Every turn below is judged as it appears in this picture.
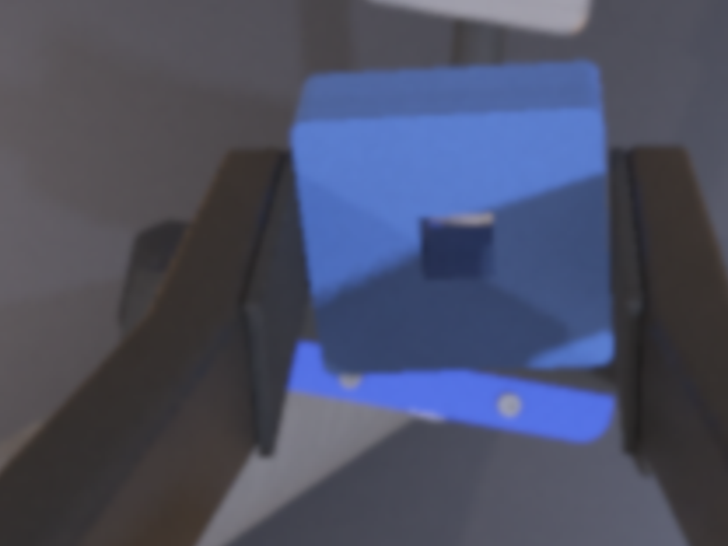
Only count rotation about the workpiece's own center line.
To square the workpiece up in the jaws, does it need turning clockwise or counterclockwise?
clockwise
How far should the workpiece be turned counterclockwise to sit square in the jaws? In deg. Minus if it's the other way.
-3
